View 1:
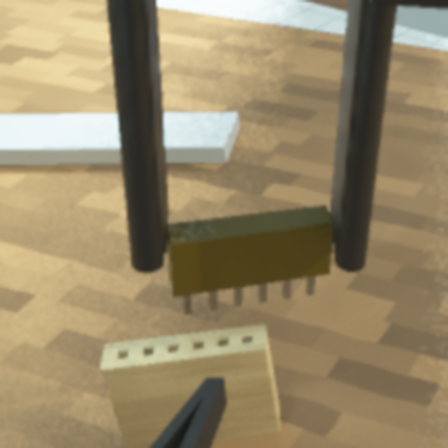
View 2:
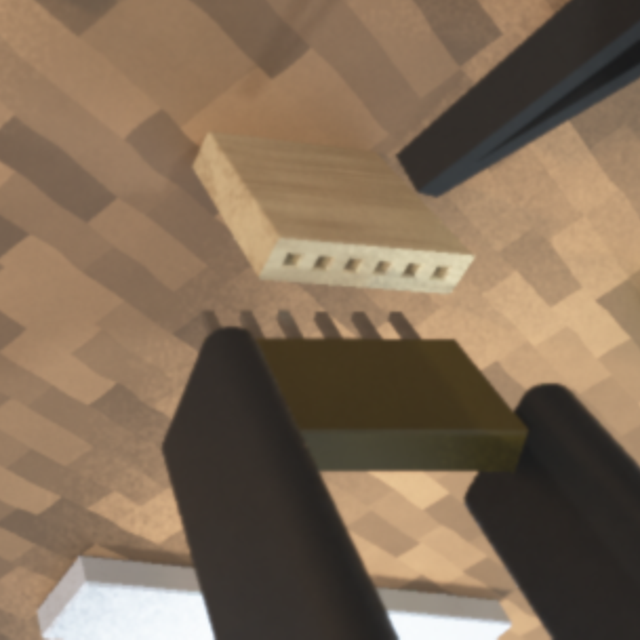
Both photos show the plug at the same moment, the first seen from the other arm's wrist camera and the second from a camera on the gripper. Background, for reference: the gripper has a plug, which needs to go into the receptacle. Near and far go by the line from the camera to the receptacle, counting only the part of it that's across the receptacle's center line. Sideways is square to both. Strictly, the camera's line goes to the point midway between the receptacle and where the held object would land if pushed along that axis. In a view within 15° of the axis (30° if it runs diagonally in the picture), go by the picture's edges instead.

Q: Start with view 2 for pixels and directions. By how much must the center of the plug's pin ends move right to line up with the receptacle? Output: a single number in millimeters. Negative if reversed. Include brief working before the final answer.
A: Leading end at (301, 315), receptacle at (368, 267)
Gap along the axis ≈ 7.5 mm
Pushed straight in, it lands at (274, 273)
Its miss has a component of 80.7 px left
Scale that way ≈ 7.05 px/mm
Offset = 80.7 / 7.05 = 11.4 mm
Answer: 11.4
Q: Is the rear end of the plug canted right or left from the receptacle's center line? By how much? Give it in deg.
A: Left, 1°
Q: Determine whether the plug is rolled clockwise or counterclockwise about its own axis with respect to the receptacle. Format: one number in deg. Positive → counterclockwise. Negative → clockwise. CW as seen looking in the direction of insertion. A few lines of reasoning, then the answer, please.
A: Across its leading end, its midline runs from (202, 314) to (400, 316)
Matched to the receptacle, that would run from (206, 298) to (394, 332)
So it's rolled about 12° counterclockwise
Answer: 12
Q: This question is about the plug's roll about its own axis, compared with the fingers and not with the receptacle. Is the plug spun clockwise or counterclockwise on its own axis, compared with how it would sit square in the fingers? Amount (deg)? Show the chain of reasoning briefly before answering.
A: Across its leading end, its midline runs from (202, 314) to (400, 316)
Square in the fingers, that would run from (206, 298) to (394, 332)
So it's rolled about 12° counterclockwise
Answer: Counterclockwise, 12°
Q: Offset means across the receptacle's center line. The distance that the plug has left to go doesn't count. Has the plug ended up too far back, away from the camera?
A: No
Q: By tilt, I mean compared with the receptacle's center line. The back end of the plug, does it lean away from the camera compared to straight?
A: No
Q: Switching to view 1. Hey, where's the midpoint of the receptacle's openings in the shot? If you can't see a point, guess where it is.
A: (185, 346)
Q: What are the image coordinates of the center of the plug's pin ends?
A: (250, 302)
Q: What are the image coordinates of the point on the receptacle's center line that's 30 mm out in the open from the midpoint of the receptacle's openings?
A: (156, 227)
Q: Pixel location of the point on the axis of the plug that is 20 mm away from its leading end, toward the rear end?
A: (251, 228)
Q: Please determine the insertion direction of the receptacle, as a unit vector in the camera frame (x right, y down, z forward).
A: [0.01, 0.81, 0.58]
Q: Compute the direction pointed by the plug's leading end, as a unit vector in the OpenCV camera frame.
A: [-0.15, 0.76, 0.64]
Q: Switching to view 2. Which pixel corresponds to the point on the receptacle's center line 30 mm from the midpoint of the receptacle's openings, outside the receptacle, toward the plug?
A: (523, 467)
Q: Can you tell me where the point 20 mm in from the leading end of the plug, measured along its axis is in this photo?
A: (375, 442)
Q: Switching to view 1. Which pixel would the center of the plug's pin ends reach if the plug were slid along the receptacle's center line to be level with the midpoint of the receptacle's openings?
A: (255, 329)
